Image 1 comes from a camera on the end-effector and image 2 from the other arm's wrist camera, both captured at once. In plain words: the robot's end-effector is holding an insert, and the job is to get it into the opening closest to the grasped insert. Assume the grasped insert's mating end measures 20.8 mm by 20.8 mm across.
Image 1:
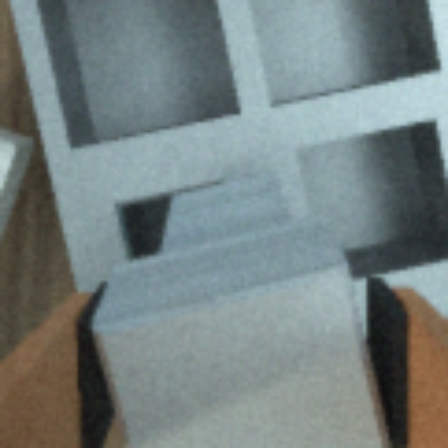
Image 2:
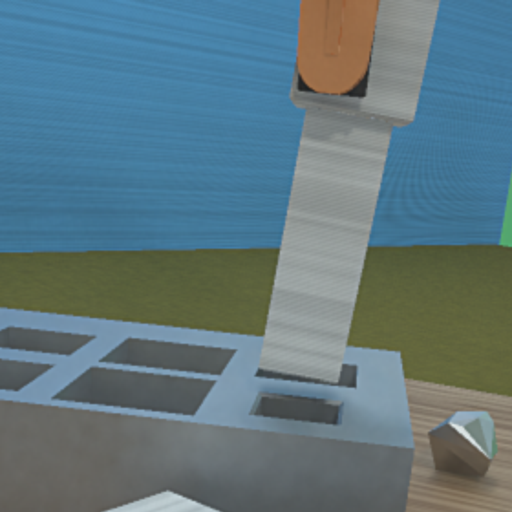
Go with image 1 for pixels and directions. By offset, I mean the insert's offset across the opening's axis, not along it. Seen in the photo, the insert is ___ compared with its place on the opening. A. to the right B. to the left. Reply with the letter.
A

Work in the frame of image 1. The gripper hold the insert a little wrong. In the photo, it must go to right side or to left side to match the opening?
Left side

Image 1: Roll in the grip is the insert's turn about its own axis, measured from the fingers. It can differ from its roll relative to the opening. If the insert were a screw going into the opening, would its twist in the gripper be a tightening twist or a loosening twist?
It would be a loosening twist of 13.0 degrees.

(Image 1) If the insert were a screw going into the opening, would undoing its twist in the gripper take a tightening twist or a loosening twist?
It would take a tightening twist of 13.0 degrees.

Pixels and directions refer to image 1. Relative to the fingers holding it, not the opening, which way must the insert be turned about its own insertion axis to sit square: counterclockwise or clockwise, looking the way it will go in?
Clockwise

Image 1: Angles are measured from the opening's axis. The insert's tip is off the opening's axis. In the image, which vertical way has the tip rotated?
Up

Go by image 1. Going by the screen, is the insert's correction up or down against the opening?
The correction is down on the screen.

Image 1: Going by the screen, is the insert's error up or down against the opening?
The error is up on the screen.
